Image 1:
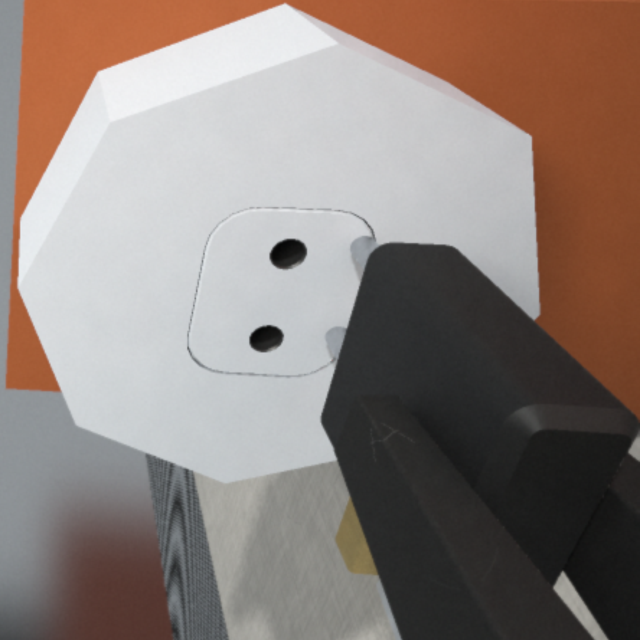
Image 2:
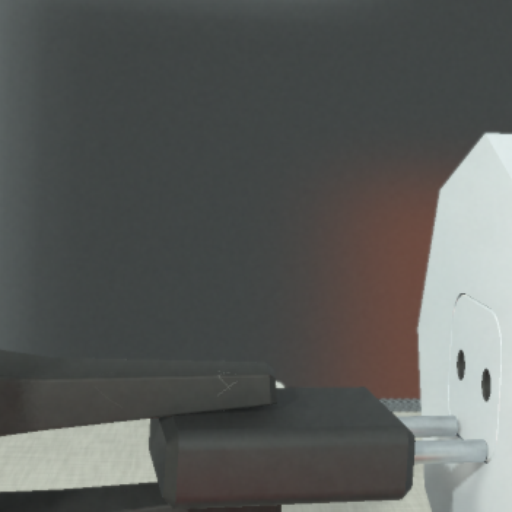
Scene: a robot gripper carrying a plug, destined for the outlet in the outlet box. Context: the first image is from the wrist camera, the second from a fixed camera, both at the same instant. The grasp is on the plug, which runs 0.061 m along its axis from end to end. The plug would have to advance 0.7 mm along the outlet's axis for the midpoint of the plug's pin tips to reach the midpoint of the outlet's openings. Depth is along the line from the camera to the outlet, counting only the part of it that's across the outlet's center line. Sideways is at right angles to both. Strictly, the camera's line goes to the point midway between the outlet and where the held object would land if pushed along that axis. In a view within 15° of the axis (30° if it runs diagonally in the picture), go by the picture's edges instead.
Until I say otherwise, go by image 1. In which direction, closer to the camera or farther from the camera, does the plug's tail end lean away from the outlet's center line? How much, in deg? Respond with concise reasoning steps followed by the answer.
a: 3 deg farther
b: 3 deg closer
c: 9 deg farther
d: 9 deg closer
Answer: Tip at (348, 291)
50 mm back along its center line: (481, 478)
If it were straight, that would be at (480, 492)
The difference has a component of 11.9 px closer to the camera
At about 5.42 px/mm, that's 11.9 / 5.42 = 2.2 mm
Its tail end leans asin(2.2 / 50) = 3° that way, so its tip points farther from the camera
=> b
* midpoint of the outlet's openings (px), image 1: (276, 298)
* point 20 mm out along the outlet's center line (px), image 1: (308, 361)
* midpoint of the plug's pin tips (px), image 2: (470, 437)
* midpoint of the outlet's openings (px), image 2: (473, 374)
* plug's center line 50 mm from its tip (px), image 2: (217, 444)
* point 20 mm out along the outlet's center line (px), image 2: (375, 375)
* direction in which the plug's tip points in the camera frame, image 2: [0.94, 0.05, 0.34]
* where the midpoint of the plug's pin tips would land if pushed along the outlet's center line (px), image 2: (473, 437)
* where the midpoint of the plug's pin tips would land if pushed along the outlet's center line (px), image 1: (347, 289)
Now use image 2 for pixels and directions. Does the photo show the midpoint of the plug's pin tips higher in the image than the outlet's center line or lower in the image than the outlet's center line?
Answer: lower
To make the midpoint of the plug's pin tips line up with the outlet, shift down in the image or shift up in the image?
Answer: up
